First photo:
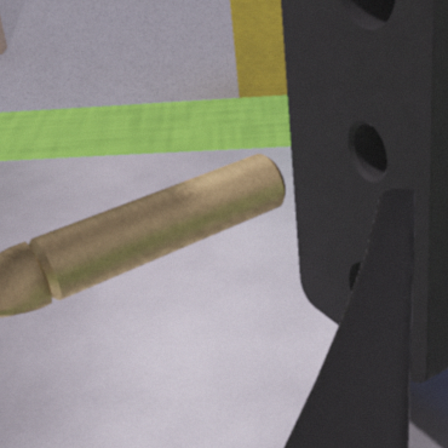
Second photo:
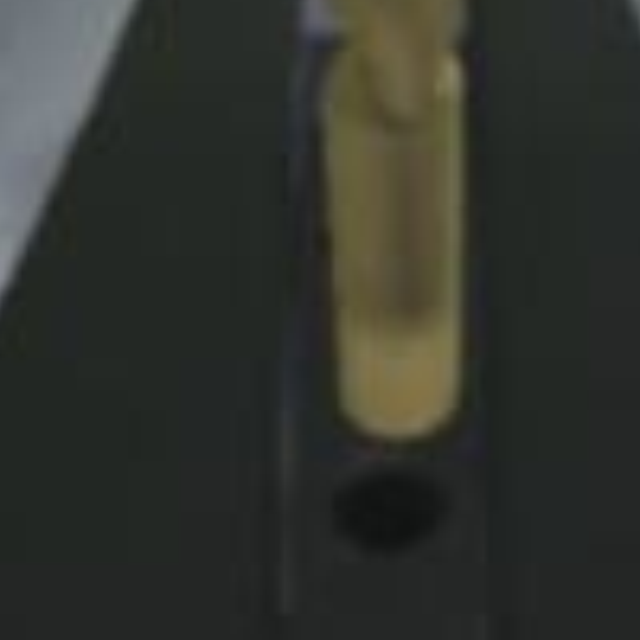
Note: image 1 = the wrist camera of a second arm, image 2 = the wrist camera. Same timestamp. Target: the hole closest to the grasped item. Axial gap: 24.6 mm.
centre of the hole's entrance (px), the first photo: [367, 151]
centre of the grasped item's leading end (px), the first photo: [272, 178]
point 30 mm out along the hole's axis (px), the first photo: [254, 188]
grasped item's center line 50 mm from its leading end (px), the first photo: [40, 271]
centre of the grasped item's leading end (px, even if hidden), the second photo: [398, 396]
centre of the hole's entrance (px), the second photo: [386, 500]
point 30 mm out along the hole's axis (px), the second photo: [385, 370]
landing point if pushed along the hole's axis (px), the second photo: [398, 501]
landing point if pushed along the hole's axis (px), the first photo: [363, 149]
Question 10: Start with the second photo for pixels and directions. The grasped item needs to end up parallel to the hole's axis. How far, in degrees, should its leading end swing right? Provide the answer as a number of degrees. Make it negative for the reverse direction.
0
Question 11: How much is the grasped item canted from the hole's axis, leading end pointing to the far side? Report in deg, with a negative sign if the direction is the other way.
-4
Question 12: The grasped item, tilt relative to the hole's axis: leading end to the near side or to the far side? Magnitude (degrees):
near side, 4°
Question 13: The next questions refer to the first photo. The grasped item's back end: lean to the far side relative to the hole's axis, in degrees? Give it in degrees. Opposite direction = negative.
1
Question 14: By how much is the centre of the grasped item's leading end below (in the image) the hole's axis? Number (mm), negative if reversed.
-0.7
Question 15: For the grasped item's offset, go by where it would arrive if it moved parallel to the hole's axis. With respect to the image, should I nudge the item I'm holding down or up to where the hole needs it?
down
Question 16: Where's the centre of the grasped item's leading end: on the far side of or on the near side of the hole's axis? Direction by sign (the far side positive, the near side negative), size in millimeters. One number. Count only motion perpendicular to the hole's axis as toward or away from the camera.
1.2
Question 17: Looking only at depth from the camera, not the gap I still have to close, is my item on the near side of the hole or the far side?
It's on the far side.
